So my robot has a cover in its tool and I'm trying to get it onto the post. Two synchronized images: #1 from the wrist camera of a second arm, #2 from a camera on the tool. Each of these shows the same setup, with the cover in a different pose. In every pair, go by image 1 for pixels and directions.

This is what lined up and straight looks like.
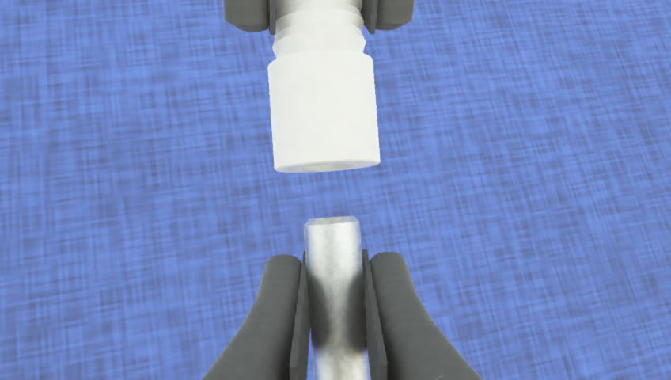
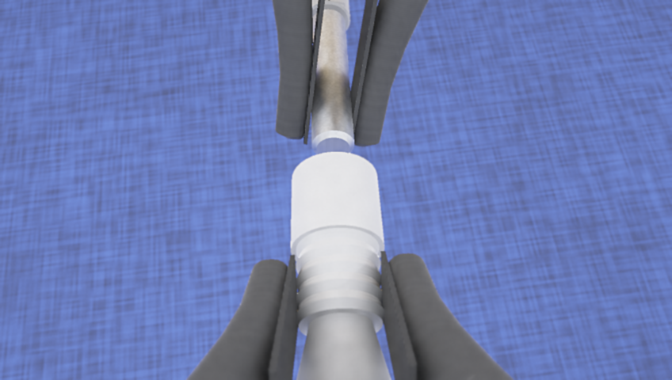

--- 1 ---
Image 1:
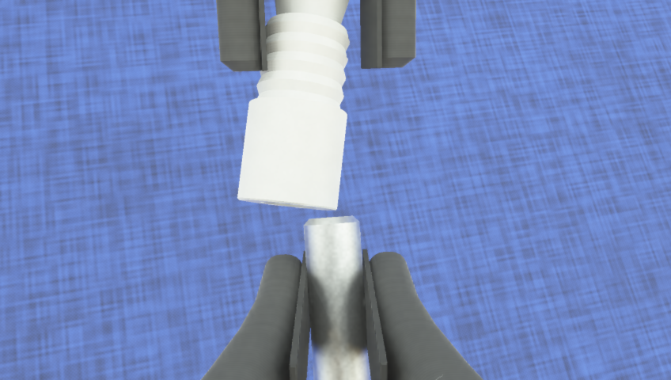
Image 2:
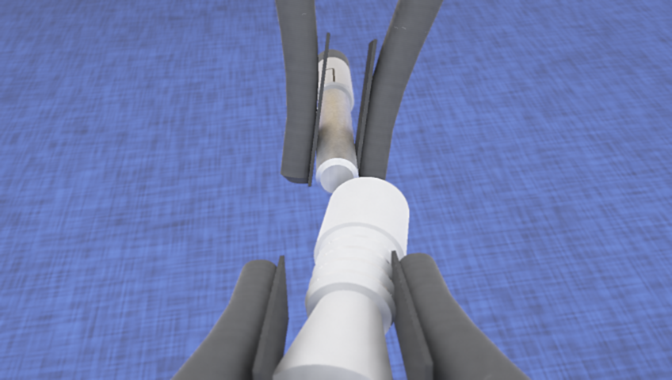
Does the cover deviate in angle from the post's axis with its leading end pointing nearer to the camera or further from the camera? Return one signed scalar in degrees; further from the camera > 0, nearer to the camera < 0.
-1

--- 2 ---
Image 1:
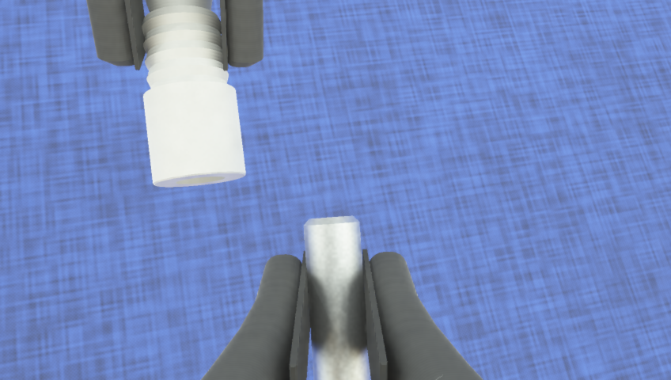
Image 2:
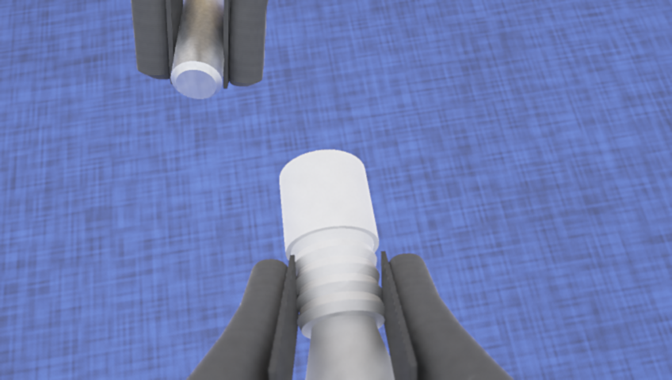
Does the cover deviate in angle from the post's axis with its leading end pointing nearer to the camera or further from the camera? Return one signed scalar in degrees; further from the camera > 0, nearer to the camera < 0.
-2

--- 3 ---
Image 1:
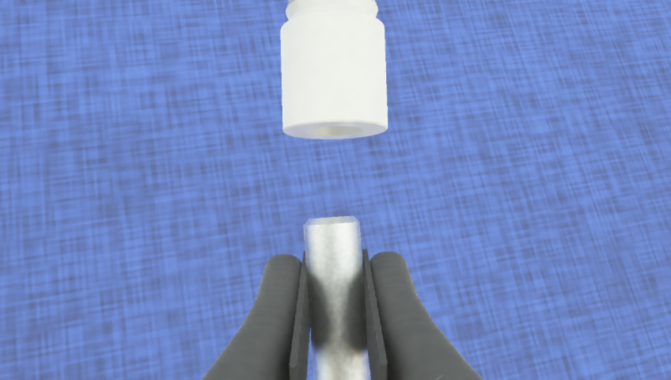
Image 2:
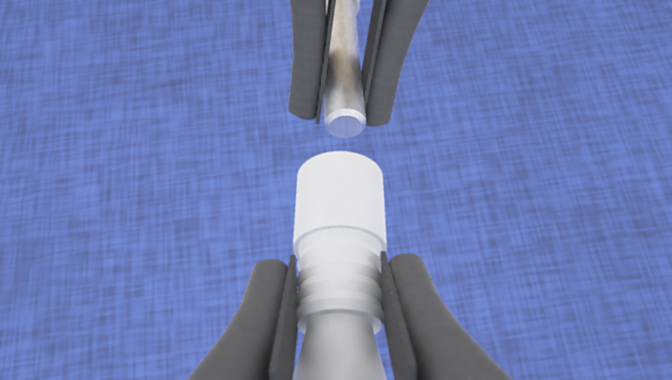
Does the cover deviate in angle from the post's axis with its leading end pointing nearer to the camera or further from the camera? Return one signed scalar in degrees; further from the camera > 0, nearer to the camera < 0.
-1
